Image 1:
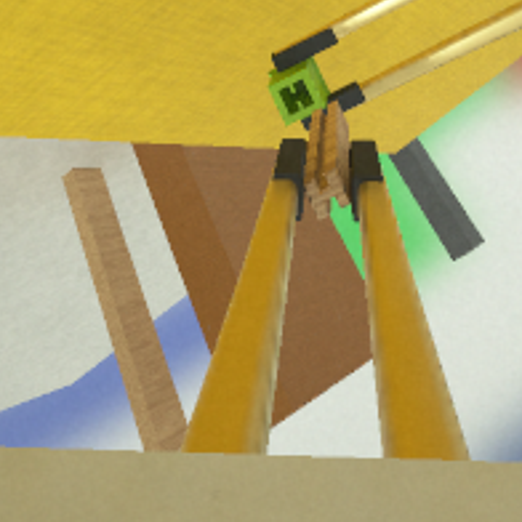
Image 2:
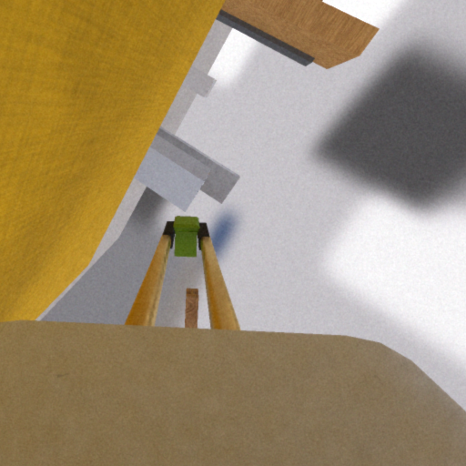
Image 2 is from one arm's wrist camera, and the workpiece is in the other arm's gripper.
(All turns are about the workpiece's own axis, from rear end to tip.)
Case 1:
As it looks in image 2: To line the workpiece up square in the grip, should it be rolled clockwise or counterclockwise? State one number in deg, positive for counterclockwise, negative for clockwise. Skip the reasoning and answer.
27
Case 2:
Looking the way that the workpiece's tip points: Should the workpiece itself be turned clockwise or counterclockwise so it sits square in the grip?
Clockwise
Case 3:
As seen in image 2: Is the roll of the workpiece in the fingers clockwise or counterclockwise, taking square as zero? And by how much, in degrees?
27° clockwise
